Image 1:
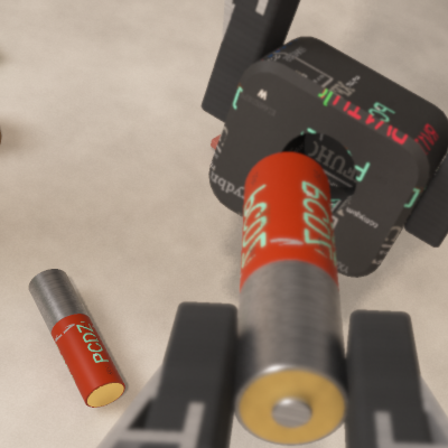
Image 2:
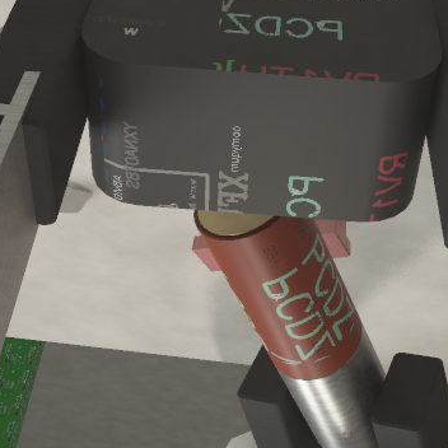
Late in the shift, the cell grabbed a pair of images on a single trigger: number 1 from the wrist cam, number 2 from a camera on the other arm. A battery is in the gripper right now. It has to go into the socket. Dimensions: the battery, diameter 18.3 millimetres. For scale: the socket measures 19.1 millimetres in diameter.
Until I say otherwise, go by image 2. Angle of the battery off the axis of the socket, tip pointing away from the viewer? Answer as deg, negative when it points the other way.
0

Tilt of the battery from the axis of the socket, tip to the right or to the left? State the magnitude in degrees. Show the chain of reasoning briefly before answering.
Tip at [243, 196]
50 mm back along its center line: [334, 375]
If it were straight, that would be at [233, 380]
The difference has a component of 100.3 px to the right
At about 5.08 px/mm, that's 100.3 / 5.08 = 19.7 mm
Its rear end leans asin(19.7 / 50) = 23° that way, so its tip points to the left
Answer: Left, 23°

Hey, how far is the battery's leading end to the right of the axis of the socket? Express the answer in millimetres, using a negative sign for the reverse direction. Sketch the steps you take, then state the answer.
Tip at [243, 196], socket at [262, 144]
Gap along the axis ≈ 12.1 mm
Pushed straight in, it lands at [246, 141]
Its miss has a component of 16.1 px to the left
Scale that way ≈ 6.35 px/mm
Offset = 16.1 / 6.35 = 2.5 mm
Answer: -2.5

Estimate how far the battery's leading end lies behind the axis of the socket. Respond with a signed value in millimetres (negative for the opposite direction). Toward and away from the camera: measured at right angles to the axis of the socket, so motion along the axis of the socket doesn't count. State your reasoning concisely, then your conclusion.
Image 2: tip at [243, 196], socket at [262, 144]
Image 1: tip at [287, 190], socket at [316, 175]
Let g be the gap along the axis, d the offset away from image 2's camera, and s the offset to the right in image 2
s ≈ -2.5 mm
In image 2 it looks 8.9 mm out along the axis: 0.76 g - 0.65 d - 0.01 s = 8.9
In image 1 it looks 6.7 mm out along the axis: 0.46 g + 0.85 d - 0.25 s = 6.7
Solving: g = 12.2 mm, d = 0.6 mm
Answer: 0.6
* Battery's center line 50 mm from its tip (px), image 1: [290, 345]
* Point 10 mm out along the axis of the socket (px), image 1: [301, 191]
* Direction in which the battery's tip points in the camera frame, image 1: [-0.01, -0.72, 0.69]
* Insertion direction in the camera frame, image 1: [0.36, -0.56, 0.74]
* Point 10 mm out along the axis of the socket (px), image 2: [259, 190]
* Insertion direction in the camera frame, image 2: [0.05, -0.82, -0.58]
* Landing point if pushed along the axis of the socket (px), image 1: [306, 171]
